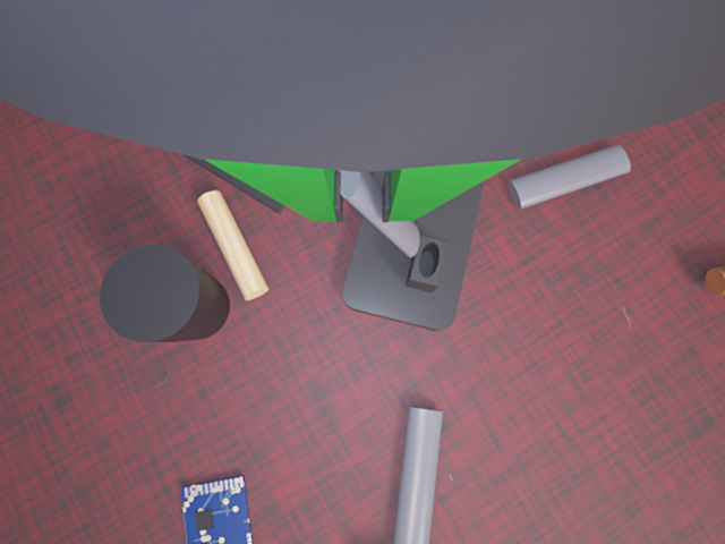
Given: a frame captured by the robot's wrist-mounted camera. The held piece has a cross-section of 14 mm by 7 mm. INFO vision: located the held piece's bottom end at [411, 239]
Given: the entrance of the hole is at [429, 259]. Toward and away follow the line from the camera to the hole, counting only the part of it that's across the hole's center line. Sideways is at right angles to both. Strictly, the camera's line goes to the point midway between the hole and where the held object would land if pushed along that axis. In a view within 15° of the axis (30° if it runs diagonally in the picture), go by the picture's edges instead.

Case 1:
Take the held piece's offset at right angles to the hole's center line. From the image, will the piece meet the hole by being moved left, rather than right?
No

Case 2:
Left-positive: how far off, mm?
10 mm

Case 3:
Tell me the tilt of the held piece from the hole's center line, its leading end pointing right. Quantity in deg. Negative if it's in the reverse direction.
25

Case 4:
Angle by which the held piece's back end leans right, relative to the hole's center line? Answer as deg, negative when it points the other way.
-25

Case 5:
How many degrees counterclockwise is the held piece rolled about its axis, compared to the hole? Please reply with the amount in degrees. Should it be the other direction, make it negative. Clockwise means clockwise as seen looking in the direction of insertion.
14

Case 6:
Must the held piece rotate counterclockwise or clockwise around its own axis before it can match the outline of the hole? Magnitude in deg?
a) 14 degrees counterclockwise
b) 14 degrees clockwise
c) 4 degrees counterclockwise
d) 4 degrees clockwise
b

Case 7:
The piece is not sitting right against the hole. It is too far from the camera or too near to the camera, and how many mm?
Too far from the camera, by 3 mm.

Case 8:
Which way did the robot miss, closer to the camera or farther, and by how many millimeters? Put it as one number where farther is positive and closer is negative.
+3 mm

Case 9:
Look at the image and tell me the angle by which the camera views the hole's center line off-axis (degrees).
15 degrees

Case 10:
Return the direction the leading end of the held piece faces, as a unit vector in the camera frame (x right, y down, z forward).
[0.42, 0.28, 0.86]

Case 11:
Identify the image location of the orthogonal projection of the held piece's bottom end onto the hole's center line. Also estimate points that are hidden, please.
[430, 257]

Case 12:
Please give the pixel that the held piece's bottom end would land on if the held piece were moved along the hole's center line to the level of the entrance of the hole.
[410, 242]
